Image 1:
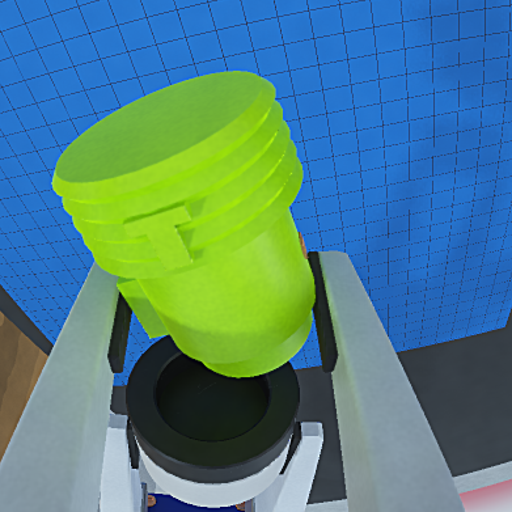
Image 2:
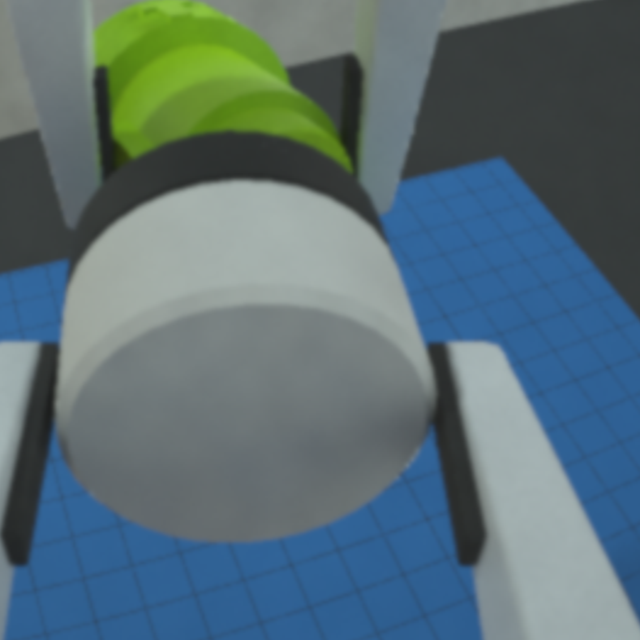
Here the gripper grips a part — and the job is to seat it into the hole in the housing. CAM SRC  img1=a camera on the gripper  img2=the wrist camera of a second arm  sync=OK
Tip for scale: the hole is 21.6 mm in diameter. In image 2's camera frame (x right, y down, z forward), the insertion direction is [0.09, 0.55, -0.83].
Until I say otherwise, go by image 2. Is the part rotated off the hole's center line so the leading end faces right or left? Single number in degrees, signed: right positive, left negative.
21

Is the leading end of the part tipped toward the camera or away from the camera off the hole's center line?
toward

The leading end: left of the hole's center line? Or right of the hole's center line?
right

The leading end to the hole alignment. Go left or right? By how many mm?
left, 7 mm

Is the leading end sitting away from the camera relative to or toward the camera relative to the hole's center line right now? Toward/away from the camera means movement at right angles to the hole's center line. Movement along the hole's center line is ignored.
away
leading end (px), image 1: (255, 332)
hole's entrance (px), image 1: (212, 389)
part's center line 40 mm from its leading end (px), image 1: (160, 129)
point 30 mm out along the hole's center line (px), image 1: (209, 284)
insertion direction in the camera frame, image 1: [0.01, 0.84, 0.55]
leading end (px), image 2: (282, 209)
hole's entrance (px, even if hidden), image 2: (227, 265)
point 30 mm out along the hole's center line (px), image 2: (210, 120)
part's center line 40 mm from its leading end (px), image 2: (161, 102)
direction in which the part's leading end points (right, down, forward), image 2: [0.43, 0.39, -0.82]
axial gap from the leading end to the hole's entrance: 14 mm
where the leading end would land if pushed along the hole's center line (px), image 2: (298, 285)
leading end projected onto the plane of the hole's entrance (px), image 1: (251, 374)
